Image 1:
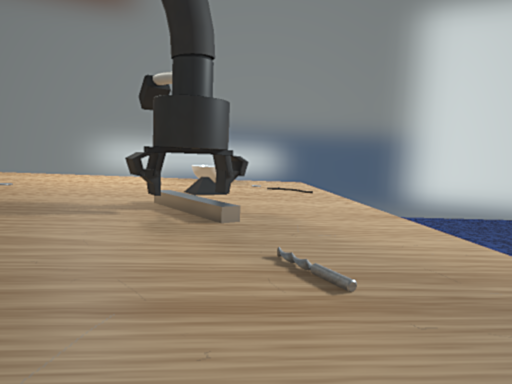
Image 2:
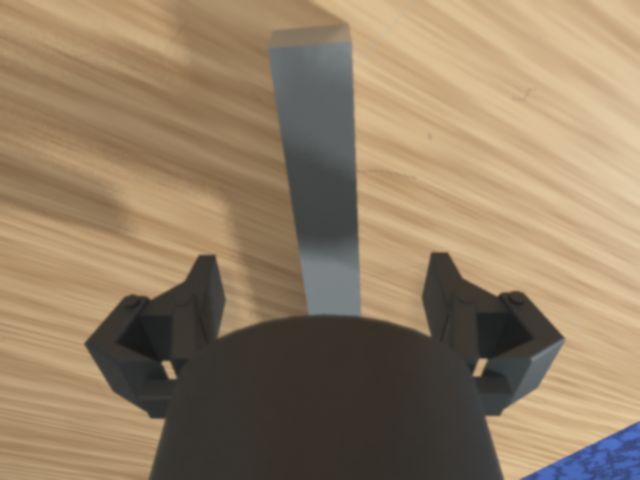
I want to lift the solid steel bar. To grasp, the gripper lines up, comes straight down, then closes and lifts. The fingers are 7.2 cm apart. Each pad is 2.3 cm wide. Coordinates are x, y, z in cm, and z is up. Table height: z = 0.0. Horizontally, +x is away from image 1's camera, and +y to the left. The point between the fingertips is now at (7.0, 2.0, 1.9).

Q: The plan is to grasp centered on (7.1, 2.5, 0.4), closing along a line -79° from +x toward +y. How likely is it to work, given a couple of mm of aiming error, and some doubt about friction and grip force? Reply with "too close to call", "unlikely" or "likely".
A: likely
